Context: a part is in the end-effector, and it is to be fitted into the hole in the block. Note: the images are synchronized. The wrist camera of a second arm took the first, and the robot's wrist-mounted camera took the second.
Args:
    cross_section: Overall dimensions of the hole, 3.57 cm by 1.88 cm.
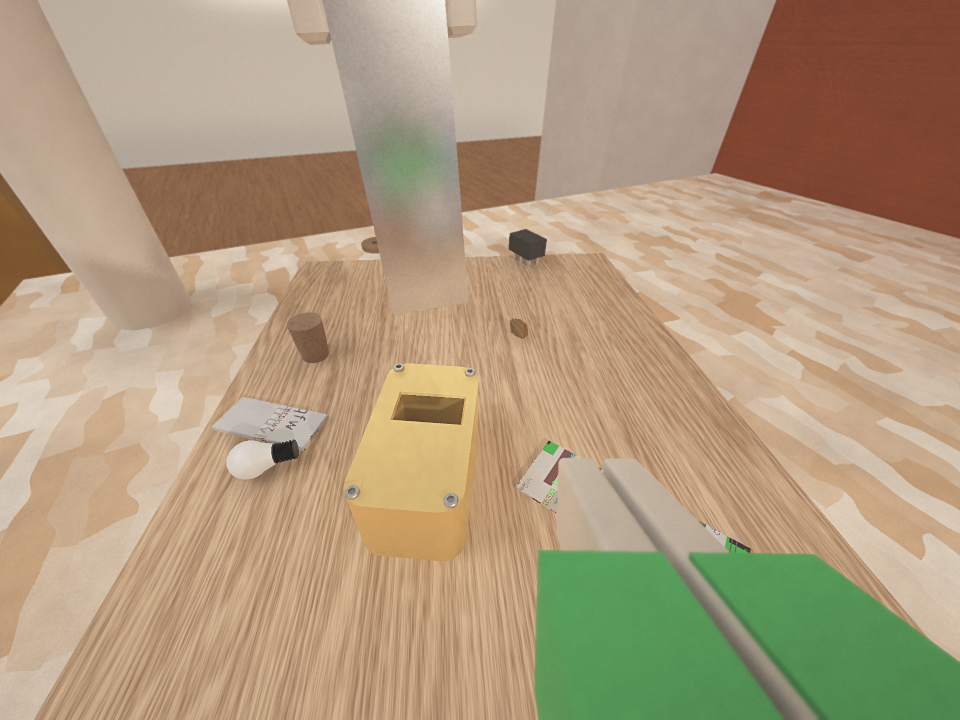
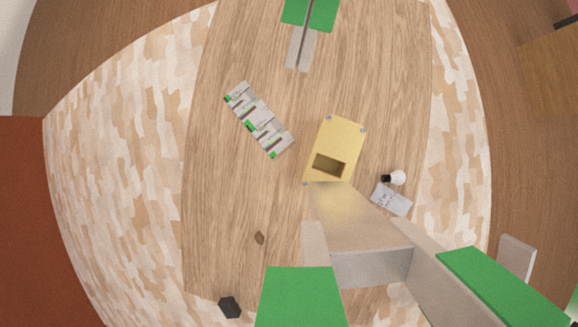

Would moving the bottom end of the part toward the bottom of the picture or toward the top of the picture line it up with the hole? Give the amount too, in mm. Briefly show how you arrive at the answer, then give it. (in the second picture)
Tip at (327, 190), hole at (328, 165)
Gap along the axis ≈ 54.6 mm
Pushed straight in, it lands at (323, 181)
Its miss has a component of 15.6 px toward the bottom of the picture
Scale that way ≈ 0.85 px/mm
Offset = 15.6 / 0.85 = 18.4 mm
Final answer: 18.4 mm up
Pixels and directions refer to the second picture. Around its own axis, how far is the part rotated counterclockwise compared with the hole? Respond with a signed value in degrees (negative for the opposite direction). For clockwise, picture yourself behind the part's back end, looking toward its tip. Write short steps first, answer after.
Across its tip, its midline runs from (309, 190) to (345, 190)
Matched to the hole, that would run from (310, 185) to (343, 196)
So it's rolled about 19° counterclockwise
Final answer: 19
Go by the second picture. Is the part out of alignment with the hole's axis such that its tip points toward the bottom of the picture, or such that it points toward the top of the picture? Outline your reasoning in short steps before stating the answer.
Tip at (327, 190)
50 mm back along its center line: (337, 208)
If it were straight, that would be at (333, 205)
The difference has a component of 2.9 px toward the bottom of the picture
At about 1.37 px/mm, that's 2.9 / 1.37 = 2.1 mm
Its back end leans asin(2.1 / 50) = 2° that way, so its tip points toward the top of the picture
Final answer: Up
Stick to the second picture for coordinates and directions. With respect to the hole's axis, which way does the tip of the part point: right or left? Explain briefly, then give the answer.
Tip at (327, 190)
50 mm back along its center line: (337, 208)
If it were straight, that would be at (333, 205)
The difference has a component of 4.0 px right
At about 1.41 px/mm, that's 4.0 / 1.41 = 2.8 mm
Its back end leans asin(2.8 / 50) = 3° that way, so its tip points left
Final answer: Left
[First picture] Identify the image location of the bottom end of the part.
(428, 300)
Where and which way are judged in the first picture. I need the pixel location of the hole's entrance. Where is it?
(429, 407)
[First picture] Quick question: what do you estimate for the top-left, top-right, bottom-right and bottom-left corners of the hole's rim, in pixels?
(401, 392), (464, 397), (460, 423), (392, 418)
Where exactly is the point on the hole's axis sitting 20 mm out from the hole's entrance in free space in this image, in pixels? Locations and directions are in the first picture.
(427, 380)
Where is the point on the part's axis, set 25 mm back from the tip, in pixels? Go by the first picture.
(421, 250)
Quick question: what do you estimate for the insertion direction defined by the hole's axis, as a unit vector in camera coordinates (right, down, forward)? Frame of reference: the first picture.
[-0.02, 0.77, 0.64]
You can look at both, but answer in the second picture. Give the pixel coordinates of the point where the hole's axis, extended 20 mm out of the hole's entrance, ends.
(330, 167)
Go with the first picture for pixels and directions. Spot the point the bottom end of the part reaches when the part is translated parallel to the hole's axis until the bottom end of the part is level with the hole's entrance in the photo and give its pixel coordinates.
(435, 382)
